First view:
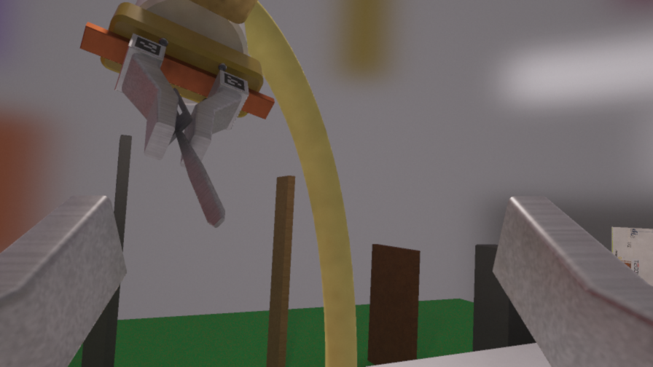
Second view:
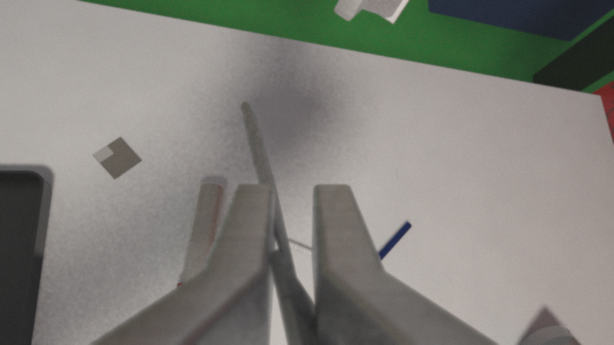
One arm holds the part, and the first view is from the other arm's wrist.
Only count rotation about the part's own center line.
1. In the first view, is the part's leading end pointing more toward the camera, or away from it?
Toward
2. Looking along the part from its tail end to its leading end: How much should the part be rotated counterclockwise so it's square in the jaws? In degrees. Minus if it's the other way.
-22.0
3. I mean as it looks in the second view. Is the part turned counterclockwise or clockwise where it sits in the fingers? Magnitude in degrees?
Counterclockwise, 22.0°
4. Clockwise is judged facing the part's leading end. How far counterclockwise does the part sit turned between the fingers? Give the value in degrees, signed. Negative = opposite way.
-22.0
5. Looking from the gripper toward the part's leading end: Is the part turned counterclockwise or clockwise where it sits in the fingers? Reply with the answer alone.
Counterclockwise
